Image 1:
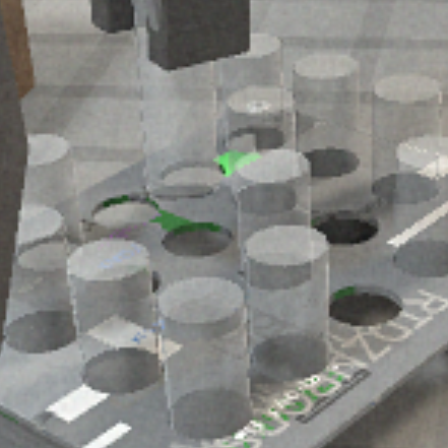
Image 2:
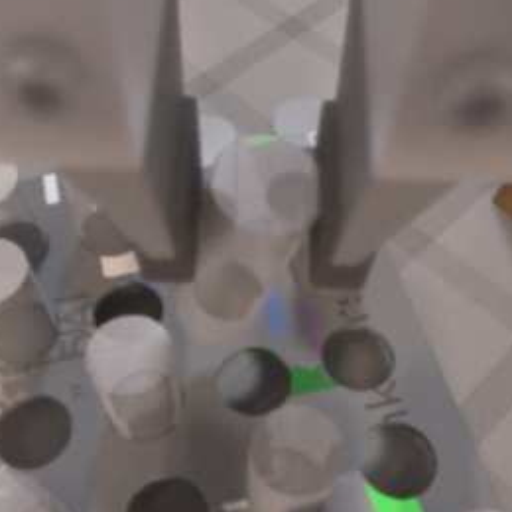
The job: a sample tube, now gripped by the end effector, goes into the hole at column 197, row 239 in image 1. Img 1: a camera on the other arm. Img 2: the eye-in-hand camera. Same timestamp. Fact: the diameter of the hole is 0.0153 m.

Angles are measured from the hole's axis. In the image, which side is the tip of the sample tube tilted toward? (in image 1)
Left

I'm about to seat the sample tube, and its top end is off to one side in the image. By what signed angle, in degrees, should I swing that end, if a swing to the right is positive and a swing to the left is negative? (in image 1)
-2°

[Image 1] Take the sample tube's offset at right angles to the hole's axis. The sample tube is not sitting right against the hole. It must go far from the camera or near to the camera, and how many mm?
Far from the camera, by 10.4 mm.

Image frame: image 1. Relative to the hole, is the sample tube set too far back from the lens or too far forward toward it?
Too far forward toward the lens, 10.4 mm.

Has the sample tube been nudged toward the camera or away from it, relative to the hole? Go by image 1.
Toward it

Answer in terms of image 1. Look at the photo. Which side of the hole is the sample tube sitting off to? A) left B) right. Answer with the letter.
A

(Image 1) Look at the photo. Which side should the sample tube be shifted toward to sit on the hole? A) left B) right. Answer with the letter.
B

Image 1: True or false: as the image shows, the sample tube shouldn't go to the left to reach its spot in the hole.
True

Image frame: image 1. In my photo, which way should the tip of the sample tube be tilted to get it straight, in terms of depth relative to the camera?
Away from the camera

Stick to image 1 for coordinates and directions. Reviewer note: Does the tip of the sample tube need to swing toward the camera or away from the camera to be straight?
The tip needs to swing 13° away from the camera.
